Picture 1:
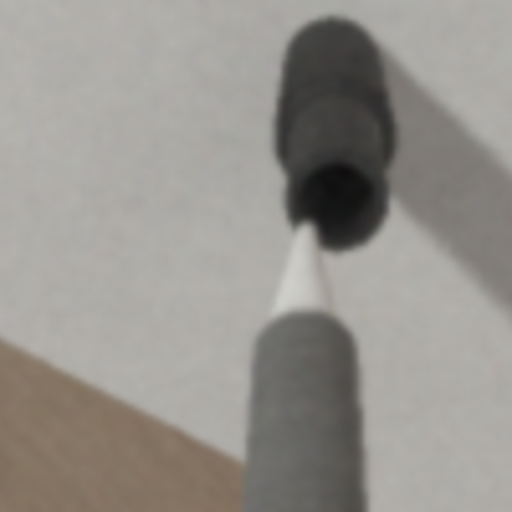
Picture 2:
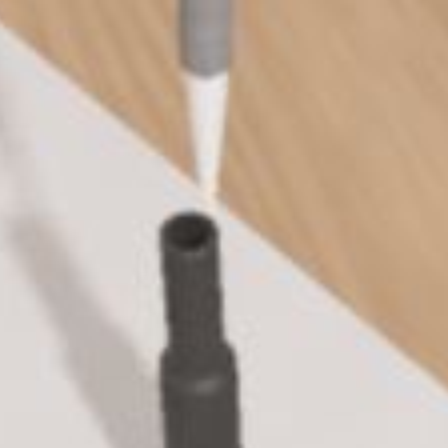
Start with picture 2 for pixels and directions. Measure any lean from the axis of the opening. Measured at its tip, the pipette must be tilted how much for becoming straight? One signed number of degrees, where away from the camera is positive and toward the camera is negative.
+5.6°
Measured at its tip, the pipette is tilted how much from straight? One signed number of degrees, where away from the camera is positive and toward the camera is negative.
-5.6°
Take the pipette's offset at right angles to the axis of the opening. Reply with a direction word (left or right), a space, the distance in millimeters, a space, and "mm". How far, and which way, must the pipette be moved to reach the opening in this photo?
left 4.5 mm
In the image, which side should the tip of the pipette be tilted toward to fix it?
Right
